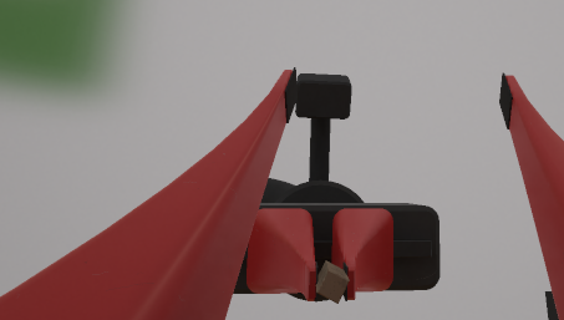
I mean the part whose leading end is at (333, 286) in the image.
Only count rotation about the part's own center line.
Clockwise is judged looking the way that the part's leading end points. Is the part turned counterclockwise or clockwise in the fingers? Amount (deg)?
27 degrees counterclockwise
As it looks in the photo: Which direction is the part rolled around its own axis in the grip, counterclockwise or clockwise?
Clockwise
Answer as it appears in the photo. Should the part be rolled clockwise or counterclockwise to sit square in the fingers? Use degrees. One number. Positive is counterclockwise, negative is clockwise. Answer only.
27
